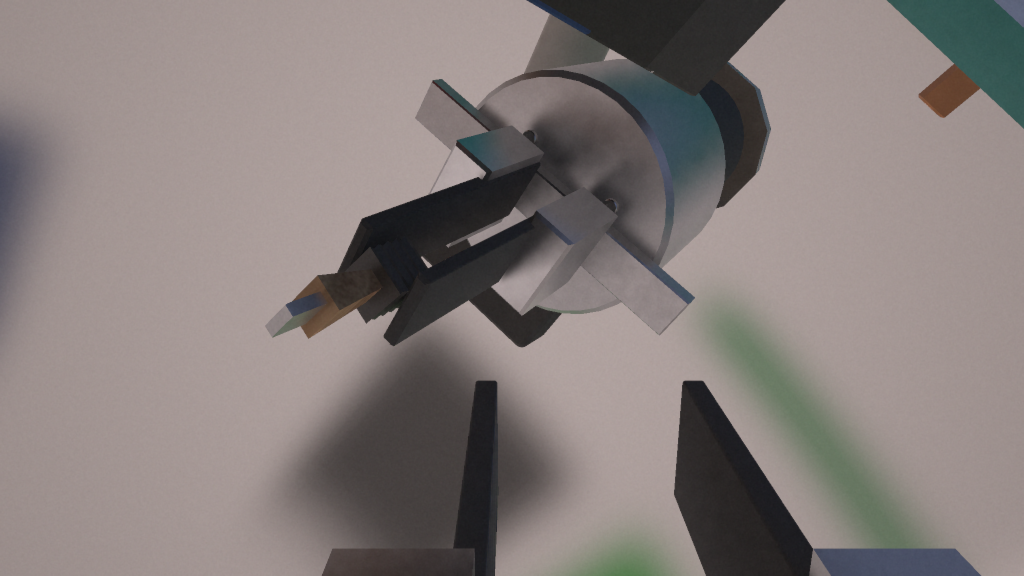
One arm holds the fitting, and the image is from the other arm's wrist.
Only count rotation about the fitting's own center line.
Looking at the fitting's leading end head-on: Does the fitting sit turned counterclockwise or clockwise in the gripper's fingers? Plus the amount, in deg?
15° clockwise
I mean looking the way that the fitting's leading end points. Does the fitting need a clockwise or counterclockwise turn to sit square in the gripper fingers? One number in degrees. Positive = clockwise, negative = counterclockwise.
15
